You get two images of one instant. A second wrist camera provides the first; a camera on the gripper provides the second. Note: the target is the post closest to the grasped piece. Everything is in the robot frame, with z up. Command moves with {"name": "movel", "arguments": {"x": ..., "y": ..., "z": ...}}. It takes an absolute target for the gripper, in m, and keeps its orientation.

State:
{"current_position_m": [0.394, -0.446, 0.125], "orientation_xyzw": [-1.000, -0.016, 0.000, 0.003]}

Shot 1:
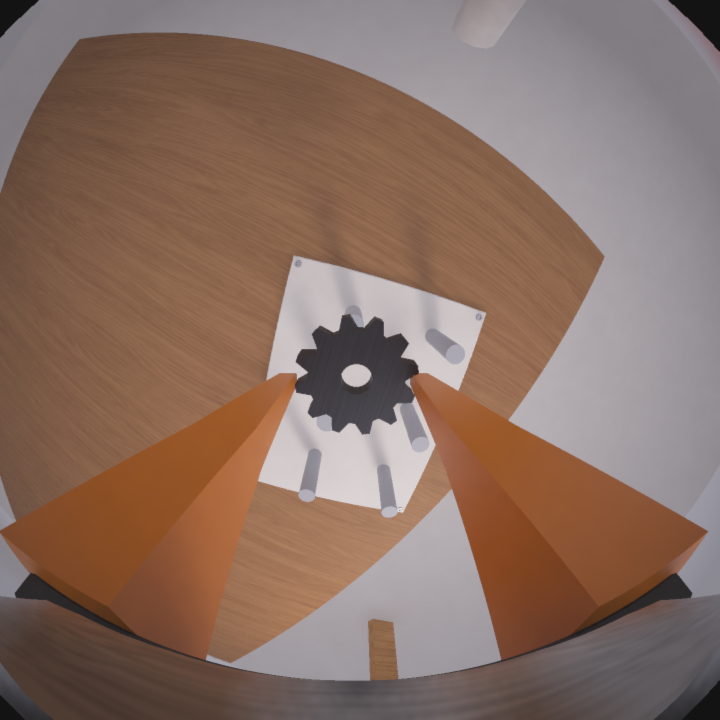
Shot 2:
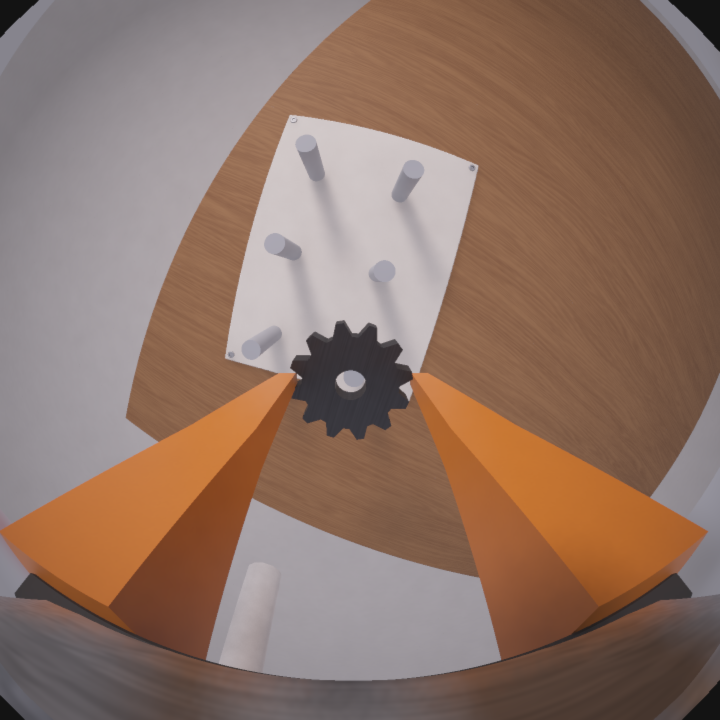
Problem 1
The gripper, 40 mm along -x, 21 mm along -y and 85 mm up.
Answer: {"name": "movel", "arguments": {"x": 0.354, "y": -0.467, "z": 0.210}}
